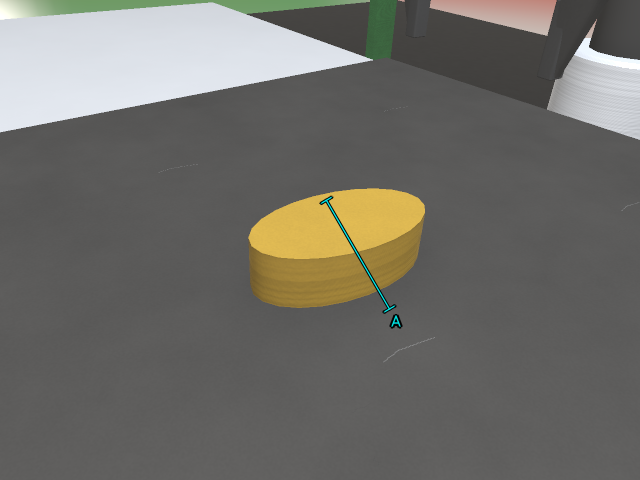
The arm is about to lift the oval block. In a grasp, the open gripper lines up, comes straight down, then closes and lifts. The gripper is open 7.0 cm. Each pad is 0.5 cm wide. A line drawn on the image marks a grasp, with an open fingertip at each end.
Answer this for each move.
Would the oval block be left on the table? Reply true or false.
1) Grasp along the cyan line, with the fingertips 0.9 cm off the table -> false
